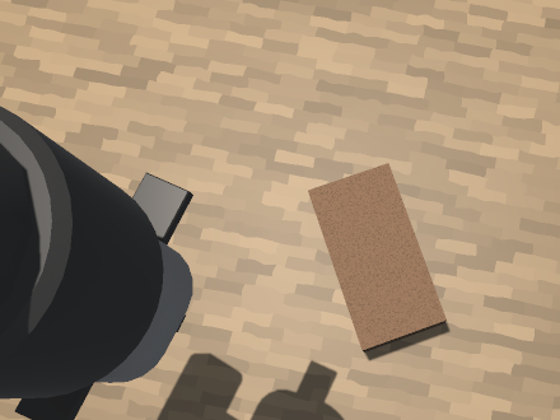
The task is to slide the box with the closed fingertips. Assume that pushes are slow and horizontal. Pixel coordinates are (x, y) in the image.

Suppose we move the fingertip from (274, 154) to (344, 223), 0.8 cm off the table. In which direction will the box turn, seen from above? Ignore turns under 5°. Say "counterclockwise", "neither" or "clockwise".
neither
